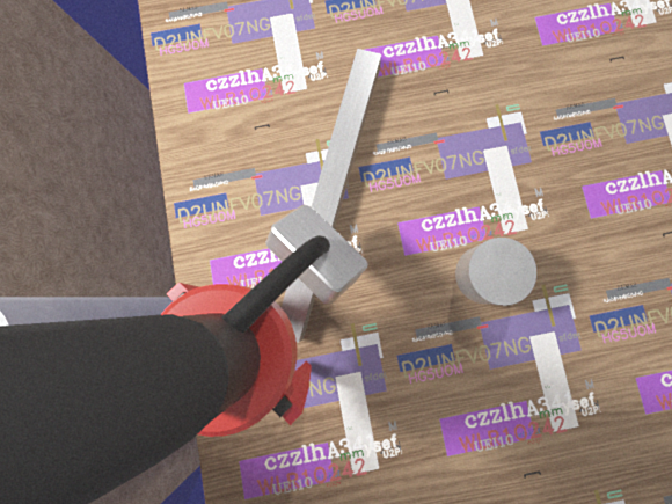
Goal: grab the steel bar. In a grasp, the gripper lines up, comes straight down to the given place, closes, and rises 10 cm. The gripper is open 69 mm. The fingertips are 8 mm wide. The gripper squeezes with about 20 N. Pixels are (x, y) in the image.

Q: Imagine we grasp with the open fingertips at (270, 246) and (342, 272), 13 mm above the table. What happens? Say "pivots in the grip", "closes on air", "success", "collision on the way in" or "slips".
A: pivots in the grip
